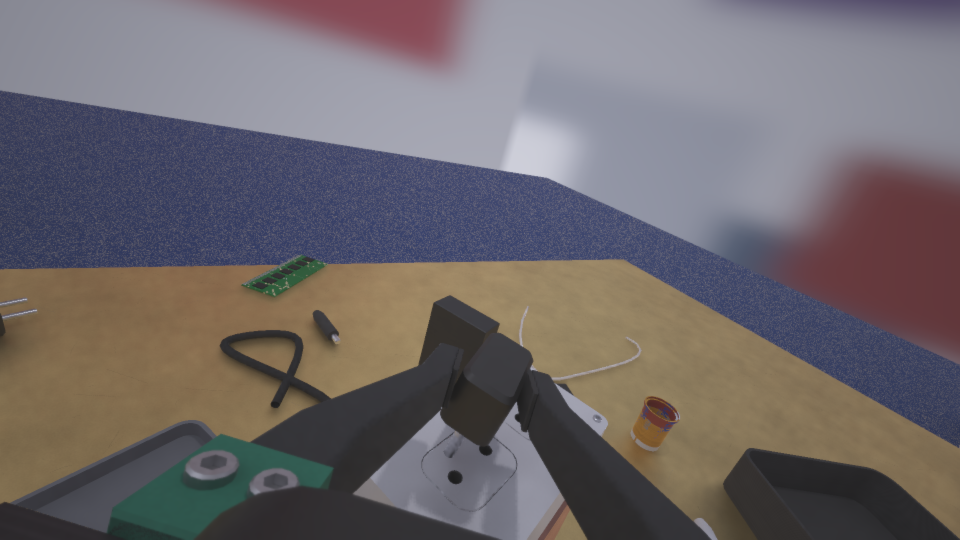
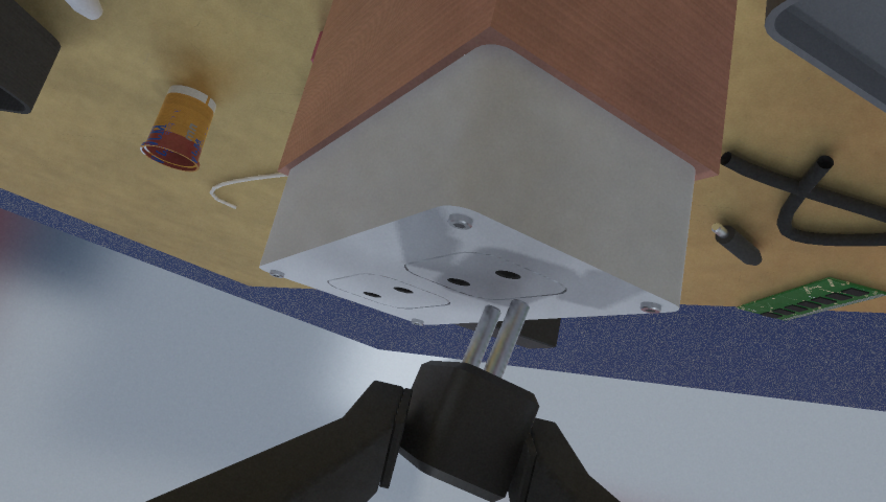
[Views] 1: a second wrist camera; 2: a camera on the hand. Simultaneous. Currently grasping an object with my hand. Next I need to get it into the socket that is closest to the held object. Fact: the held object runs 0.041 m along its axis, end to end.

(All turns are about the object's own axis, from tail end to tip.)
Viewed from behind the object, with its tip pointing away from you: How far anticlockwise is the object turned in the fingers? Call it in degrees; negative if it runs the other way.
-13.2
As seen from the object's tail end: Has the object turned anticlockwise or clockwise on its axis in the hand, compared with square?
clockwise
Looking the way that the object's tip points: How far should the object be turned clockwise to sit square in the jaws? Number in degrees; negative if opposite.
-13.2
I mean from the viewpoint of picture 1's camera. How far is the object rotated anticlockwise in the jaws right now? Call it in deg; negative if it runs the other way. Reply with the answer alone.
-13.2
